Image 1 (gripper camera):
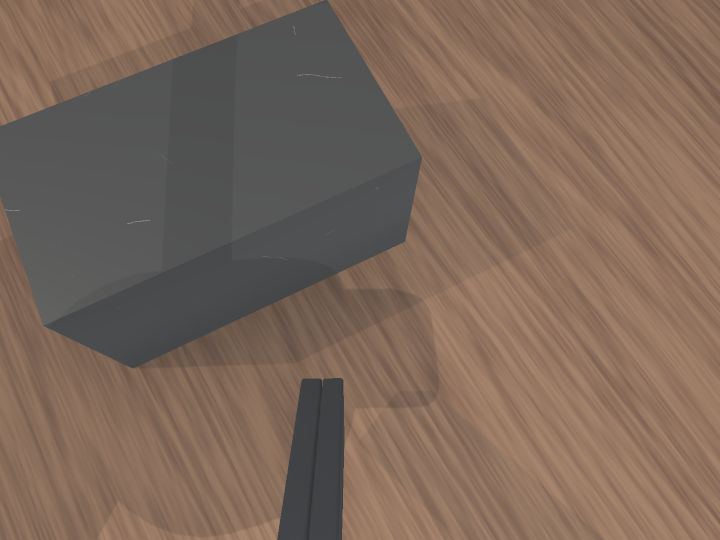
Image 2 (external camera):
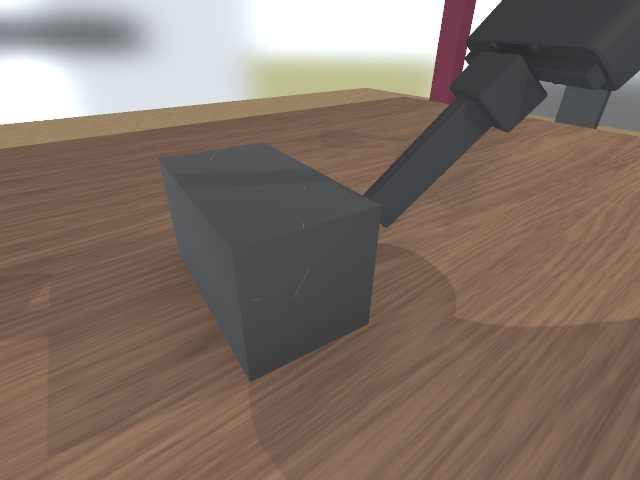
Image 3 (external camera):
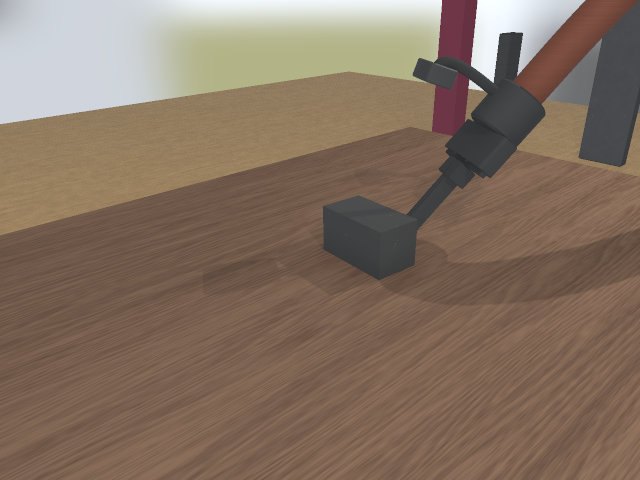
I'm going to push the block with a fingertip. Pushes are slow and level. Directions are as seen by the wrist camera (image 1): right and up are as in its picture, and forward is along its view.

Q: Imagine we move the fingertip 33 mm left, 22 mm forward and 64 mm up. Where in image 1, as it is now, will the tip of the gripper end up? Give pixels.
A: (229, 204)

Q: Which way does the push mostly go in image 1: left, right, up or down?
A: up

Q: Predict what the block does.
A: It slides along with almost no turn.

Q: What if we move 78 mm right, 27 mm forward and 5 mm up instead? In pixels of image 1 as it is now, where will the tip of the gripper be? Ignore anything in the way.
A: (555, 376)
